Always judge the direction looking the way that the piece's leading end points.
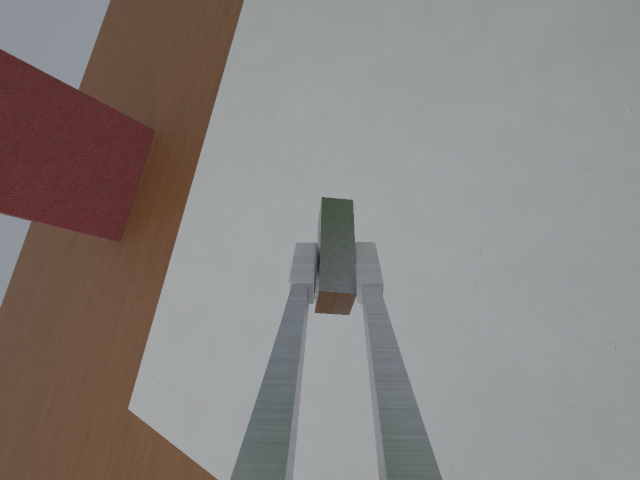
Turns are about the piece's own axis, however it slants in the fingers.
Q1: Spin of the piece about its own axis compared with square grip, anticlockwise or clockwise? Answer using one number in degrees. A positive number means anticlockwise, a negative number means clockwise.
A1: -7.8
